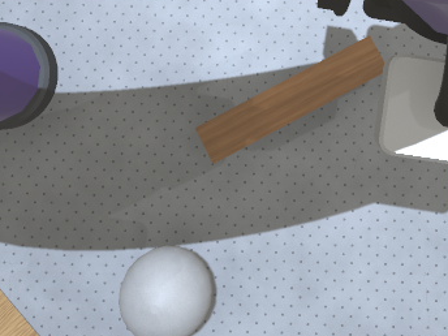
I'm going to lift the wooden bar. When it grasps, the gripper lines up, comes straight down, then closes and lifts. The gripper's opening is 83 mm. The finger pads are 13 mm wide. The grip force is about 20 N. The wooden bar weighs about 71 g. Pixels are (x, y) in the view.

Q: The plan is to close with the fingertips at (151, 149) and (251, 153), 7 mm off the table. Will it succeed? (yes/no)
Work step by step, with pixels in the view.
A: Way in: clear.
The fingers overlap it by 15 mm from their tips.
They only catch its edge, so the first finger pushes it aside.
Answer: no
